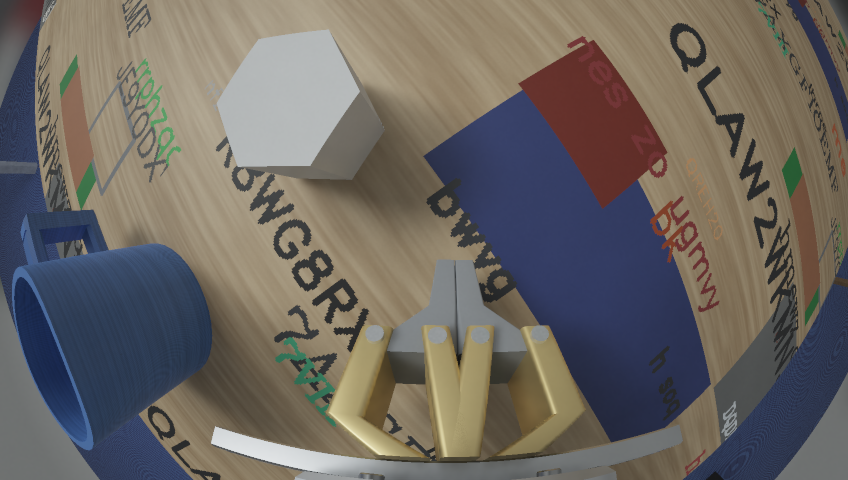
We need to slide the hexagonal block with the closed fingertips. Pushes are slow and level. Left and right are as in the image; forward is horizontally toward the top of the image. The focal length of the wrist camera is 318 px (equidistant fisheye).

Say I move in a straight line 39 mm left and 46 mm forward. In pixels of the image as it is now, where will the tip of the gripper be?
[335, 144]

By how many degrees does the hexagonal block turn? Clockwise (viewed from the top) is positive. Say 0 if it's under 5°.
0
